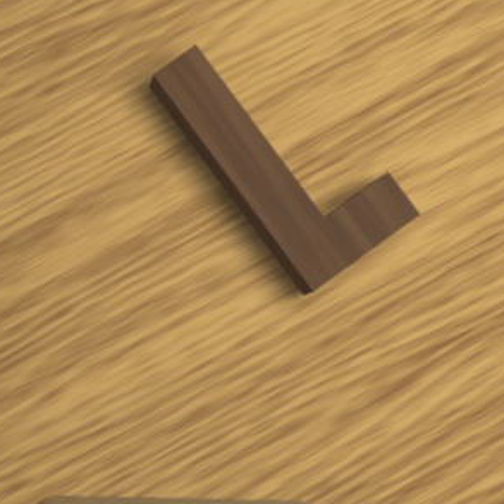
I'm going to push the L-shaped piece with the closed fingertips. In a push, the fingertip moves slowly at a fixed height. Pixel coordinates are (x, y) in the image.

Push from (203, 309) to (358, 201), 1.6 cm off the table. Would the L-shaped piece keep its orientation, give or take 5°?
No
